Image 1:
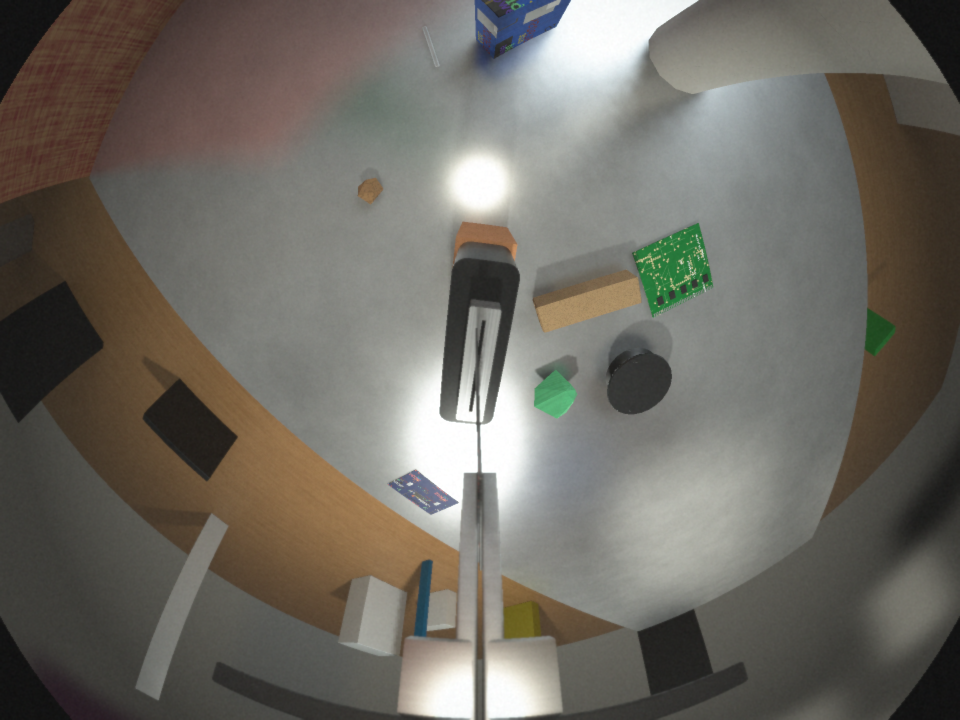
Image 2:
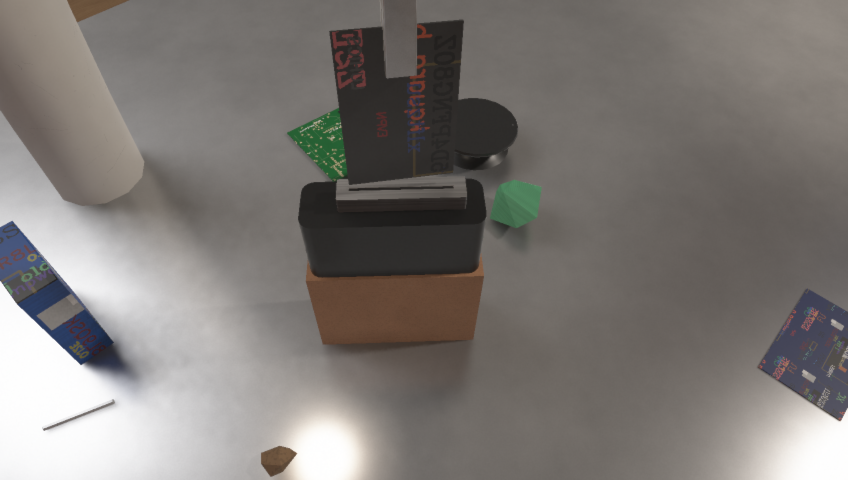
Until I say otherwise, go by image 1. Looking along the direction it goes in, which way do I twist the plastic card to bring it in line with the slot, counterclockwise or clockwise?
Twist it 7° clockwise.
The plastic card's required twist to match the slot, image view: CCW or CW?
CW
